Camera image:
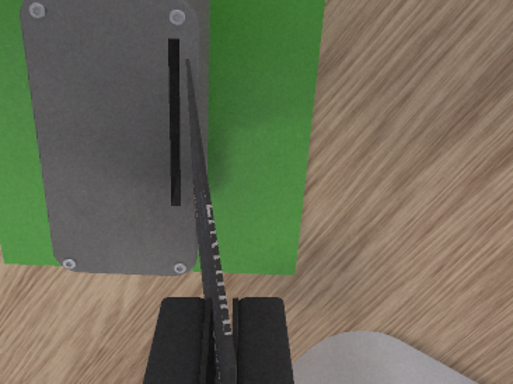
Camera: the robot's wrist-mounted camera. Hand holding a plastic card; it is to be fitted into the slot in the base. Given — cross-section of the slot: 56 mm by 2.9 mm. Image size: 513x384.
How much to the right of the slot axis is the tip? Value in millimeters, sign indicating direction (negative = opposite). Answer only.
+5.7

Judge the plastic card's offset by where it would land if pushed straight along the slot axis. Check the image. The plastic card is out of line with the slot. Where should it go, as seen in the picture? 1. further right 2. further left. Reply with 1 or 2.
2

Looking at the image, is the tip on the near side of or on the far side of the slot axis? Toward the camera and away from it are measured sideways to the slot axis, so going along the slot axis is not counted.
Far side

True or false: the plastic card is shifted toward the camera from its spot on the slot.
False

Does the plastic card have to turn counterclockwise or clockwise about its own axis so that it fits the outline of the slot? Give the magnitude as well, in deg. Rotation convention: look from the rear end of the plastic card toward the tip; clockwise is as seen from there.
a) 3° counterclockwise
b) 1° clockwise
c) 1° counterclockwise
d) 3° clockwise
d

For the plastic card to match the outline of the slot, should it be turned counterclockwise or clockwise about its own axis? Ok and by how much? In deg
3° clockwise

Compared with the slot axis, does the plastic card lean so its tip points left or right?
Left

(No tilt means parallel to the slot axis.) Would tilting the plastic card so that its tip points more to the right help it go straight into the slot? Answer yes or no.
yes

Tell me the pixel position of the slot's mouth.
[174, 128]

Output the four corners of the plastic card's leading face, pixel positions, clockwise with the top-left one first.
[185, 63], [189, 63], [197, 214], [194, 214]

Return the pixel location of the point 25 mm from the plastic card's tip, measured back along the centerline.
[199, 203]

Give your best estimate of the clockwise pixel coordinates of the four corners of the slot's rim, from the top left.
[168, 38], [179, 38], [180, 206], [171, 205]

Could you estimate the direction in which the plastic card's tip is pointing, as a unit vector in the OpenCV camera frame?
[-0.17, -0.42, 0.89]

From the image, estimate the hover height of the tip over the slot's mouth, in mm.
2.5

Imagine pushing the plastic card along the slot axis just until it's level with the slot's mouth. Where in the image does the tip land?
[193, 139]
